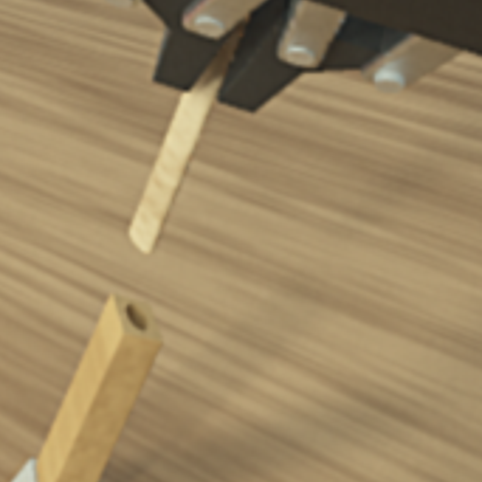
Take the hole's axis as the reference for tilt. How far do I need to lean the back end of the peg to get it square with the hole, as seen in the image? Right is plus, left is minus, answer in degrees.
2°
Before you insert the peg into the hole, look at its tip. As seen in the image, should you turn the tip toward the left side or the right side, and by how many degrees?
The left side, 2 degrees
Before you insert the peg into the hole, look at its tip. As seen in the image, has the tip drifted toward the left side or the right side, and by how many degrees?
The right side, 2 degrees
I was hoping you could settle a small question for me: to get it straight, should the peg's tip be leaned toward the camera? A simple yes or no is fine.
Yes
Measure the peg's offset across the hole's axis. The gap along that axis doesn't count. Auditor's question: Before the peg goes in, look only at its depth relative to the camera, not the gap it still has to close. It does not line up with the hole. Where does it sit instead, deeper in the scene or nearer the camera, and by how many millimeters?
Deeper in the scene, 11.3 mm
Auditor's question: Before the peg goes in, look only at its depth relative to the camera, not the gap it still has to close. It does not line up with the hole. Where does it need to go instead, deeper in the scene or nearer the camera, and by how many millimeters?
Nearer the camera, 11.3 mm
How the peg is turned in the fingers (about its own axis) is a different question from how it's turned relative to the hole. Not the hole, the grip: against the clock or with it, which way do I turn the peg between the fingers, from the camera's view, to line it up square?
with
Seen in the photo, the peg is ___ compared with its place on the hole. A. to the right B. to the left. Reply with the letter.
B
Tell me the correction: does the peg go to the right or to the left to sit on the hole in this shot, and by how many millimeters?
To the right, 5.3 millimeters
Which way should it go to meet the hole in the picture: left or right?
Right
